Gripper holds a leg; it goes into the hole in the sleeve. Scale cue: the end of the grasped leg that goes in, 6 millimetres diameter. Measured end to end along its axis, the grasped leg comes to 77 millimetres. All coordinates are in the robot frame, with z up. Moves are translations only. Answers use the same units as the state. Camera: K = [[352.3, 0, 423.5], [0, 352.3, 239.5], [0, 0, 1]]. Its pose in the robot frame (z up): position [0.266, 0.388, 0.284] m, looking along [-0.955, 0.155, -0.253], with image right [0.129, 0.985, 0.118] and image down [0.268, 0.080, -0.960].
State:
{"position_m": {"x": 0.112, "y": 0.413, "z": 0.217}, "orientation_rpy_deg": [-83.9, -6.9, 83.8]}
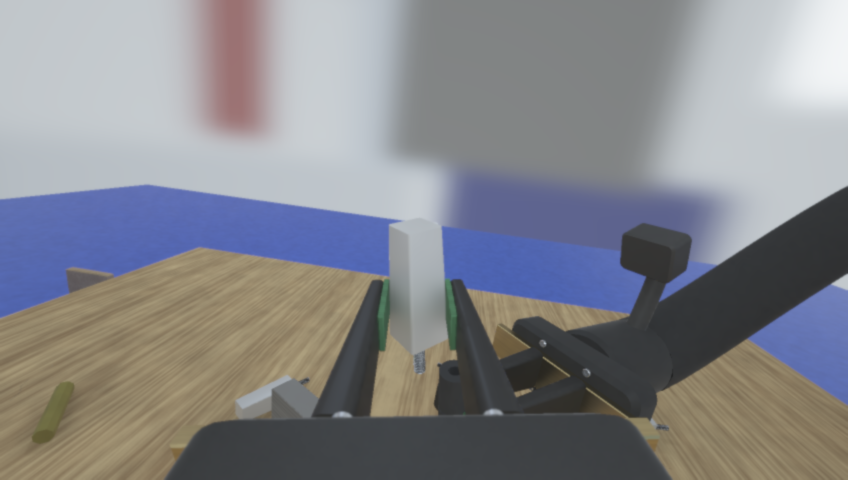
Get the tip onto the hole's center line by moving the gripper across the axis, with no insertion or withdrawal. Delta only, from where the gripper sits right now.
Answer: {"x": 0.002, "y": 0.018, "z": 0.002}
